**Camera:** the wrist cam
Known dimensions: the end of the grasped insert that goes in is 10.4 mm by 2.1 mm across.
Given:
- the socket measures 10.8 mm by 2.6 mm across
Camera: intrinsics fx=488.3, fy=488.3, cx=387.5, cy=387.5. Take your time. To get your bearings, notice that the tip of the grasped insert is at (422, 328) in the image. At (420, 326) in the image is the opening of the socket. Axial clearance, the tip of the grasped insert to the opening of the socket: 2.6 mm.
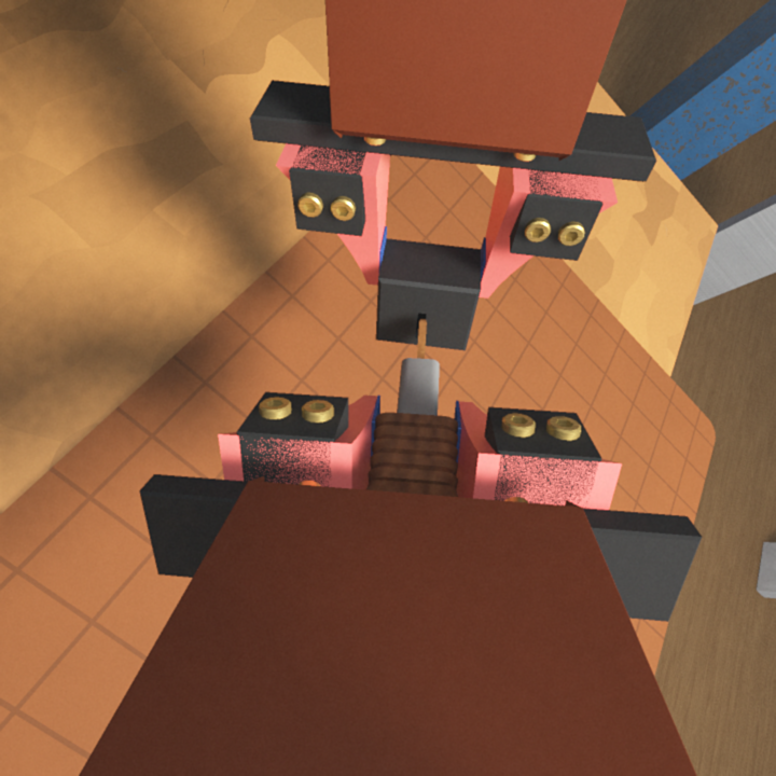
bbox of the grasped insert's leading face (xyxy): [419, 319, 425, 337]
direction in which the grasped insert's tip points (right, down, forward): [0.09, -0.79, 0.61]
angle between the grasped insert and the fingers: 27°
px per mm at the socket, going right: 3.2
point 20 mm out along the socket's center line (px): (415, 374)
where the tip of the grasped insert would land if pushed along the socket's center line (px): (423, 323)
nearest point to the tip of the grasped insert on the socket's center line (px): (419, 332)
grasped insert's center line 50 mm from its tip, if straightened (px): (407, 470)
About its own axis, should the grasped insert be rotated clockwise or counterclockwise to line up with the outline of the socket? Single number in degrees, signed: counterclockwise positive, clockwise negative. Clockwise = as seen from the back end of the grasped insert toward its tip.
-3
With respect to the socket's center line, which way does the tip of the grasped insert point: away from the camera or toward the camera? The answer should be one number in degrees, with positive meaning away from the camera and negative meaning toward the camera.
-1
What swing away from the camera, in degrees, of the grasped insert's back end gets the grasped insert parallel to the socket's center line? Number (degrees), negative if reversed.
-1
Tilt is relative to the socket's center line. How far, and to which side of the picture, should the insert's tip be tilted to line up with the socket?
2° to the right
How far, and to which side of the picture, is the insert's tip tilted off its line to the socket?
2° to the left
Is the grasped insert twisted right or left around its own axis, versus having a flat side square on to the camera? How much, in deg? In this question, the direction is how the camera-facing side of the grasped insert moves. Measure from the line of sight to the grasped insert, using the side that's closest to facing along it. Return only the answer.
0°
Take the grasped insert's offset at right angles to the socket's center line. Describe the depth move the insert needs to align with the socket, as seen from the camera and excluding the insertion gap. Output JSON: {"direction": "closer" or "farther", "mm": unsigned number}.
{"direction": "farther", "mm": 1.5}
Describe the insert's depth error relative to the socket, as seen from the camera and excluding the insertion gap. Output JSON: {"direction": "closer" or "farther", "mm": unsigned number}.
{"direction": "closer", "mm": 1.5}
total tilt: 2°
